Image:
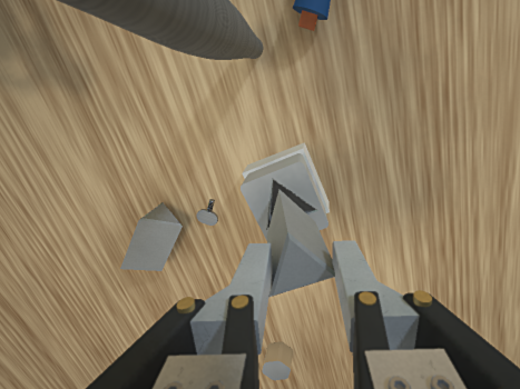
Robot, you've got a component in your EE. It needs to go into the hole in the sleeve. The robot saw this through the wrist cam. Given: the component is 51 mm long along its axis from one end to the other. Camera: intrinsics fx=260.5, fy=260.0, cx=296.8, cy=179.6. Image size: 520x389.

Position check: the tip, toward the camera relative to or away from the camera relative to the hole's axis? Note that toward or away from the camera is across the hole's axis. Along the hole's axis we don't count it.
away
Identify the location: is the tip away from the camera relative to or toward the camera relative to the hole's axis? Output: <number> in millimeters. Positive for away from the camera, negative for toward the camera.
+2.5
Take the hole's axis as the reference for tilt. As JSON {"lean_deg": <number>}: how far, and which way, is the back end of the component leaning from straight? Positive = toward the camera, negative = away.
{"lean_deg": 2.8}
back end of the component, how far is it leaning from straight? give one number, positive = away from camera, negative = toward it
-2.8°
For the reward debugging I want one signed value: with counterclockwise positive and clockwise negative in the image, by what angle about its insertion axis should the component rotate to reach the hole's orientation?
8.0°
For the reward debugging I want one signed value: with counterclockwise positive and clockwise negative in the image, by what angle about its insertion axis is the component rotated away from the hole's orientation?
-8.0°
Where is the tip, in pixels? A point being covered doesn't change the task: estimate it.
(287, 214)
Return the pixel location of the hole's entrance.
(285, 206)
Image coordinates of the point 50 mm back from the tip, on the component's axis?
(299, 268)
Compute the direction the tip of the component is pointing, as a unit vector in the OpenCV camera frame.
[-0.13, -0.28, 0.95]
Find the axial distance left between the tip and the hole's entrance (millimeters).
5.4 mm
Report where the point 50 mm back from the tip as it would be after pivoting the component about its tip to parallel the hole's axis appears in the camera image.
(282, 273)
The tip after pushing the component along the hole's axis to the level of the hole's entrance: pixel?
(287, 210)
